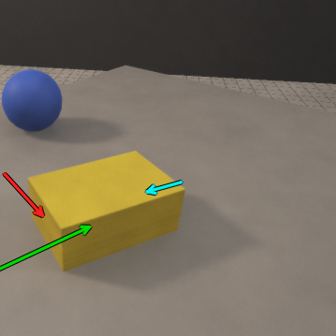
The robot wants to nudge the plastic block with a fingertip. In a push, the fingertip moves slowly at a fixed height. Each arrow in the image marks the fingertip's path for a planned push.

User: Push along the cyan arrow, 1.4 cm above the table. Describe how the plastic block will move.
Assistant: It slides along with almost no turn.
